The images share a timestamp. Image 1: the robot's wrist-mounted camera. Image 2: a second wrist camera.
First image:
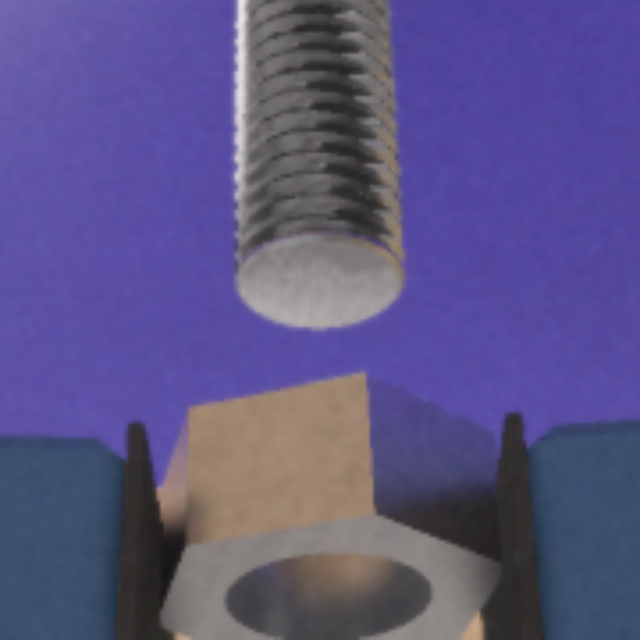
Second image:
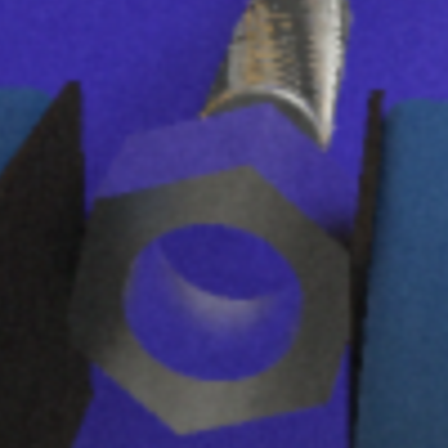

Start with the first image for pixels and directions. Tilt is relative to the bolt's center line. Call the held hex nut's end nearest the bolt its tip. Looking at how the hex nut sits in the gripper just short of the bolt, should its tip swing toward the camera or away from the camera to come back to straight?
Its tip should swing 3° toward the camera.
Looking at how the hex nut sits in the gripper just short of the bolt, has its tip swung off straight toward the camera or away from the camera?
Its tip has swung 3° away from the camera.
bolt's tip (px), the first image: (320, 286)
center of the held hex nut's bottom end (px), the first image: (323, 460)
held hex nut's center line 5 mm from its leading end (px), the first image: (327, 561)
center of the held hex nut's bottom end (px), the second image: (236, 228)
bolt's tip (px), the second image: (259, 149)
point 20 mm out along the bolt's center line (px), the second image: (201, 343)
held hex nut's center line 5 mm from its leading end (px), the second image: (220, 282)
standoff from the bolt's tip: 9 mm
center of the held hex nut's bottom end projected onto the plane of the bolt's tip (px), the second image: (259, 151)
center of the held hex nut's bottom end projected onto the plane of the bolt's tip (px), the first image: (319, 284)
